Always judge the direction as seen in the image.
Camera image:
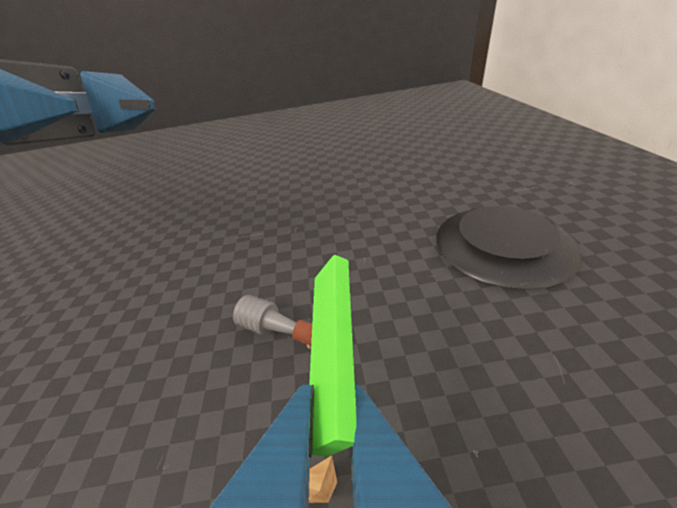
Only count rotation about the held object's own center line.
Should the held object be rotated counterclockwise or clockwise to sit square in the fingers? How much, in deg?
29.3° counterclockwise
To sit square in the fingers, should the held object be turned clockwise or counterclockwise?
counterclockwise
